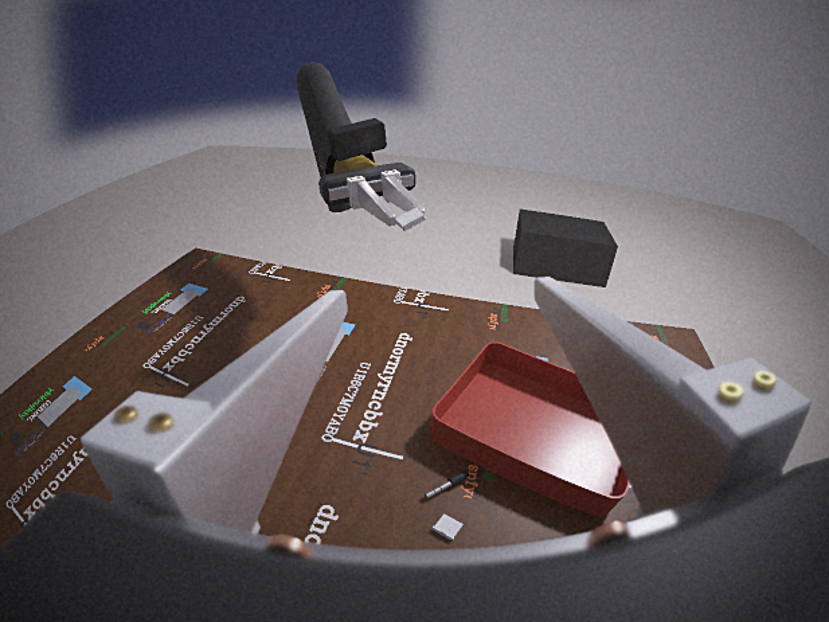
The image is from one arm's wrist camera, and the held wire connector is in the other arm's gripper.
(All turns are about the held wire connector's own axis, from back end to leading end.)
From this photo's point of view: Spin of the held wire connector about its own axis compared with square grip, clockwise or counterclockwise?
counterclockwise
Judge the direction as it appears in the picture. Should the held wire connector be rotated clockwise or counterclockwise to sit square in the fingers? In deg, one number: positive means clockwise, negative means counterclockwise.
18
